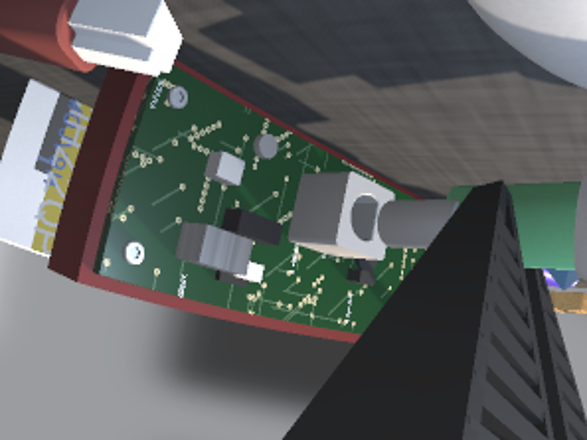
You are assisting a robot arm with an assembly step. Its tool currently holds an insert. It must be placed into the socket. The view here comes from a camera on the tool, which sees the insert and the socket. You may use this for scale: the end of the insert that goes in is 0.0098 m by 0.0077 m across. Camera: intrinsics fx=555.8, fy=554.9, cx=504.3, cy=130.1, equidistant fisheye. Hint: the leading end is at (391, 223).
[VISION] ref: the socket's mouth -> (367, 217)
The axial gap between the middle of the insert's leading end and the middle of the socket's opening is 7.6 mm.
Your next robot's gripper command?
Roll the insert 4° anticlockwise, as seen from its rear end. Shift the insert 0.0012 m toward the top of the picture and 0.0011 m further from the camera. Then push it straight in.
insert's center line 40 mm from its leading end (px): (578, 224)
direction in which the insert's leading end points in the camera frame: [-0.90, 0.08, 0.43]
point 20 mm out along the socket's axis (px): (444, 218)
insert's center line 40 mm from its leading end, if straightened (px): (577, 225)
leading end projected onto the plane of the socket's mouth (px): (363, 223)
